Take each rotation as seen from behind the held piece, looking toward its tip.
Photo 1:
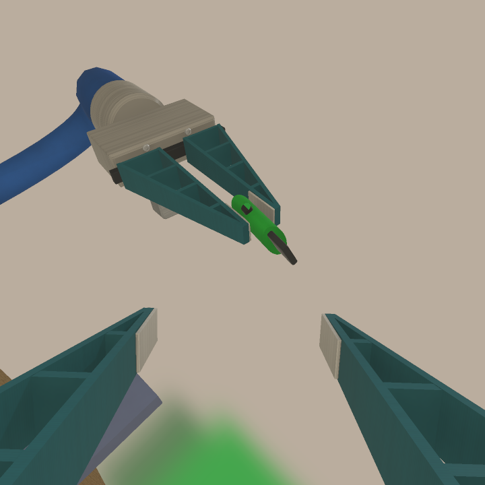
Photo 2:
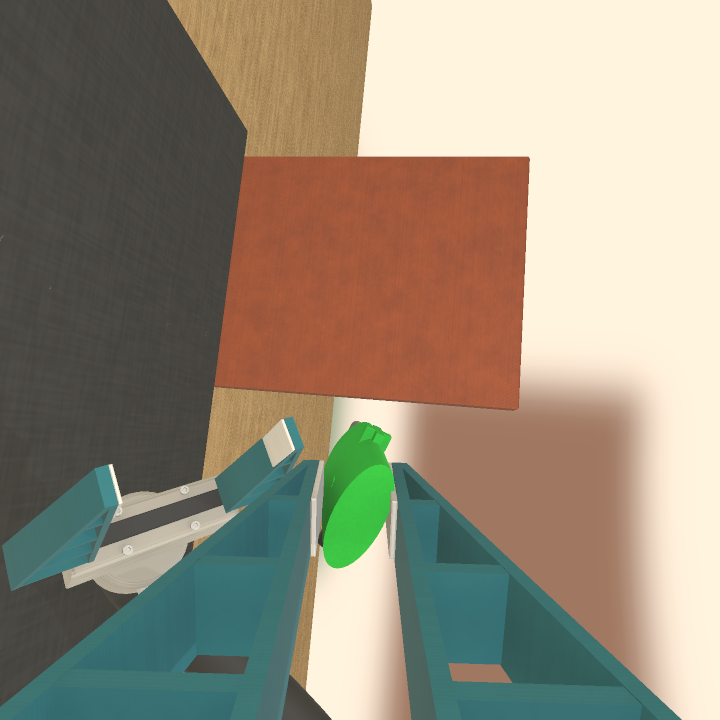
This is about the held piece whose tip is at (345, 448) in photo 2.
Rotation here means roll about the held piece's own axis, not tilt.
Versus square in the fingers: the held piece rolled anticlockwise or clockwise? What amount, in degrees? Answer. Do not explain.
24.6° clockwise
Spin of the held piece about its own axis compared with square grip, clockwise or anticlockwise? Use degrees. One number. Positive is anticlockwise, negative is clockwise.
-24.6
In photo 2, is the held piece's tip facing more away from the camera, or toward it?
away
